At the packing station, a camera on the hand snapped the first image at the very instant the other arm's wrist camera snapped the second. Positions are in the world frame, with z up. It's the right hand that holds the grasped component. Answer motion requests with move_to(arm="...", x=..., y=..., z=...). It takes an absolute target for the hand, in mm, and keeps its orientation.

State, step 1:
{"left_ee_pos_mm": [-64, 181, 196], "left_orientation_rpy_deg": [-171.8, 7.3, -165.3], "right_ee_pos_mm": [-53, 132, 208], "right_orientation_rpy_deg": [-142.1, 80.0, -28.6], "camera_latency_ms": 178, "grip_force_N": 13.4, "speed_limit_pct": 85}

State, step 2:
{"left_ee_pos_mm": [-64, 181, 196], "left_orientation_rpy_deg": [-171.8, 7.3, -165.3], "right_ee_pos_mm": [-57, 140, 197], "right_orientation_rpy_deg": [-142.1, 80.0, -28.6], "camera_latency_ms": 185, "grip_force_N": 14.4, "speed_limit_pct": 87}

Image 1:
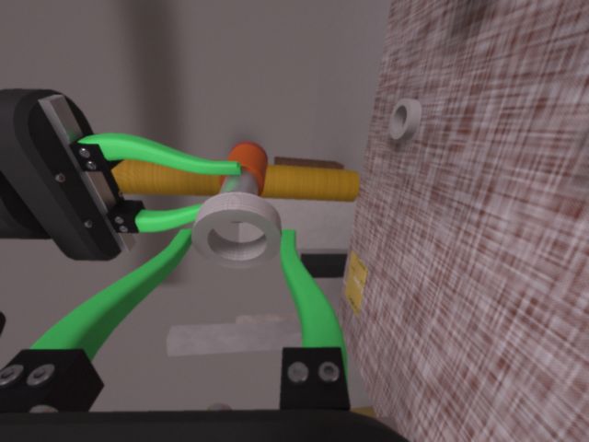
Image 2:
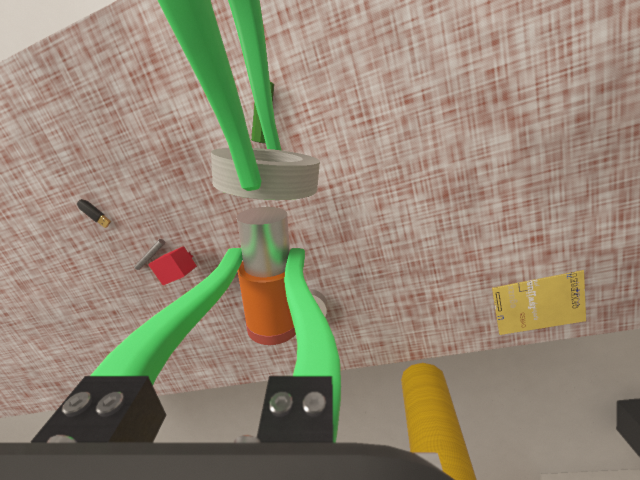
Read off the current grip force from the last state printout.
14.4 N
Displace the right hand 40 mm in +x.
move_to(arm="right", x=-17, y=140, z=197)
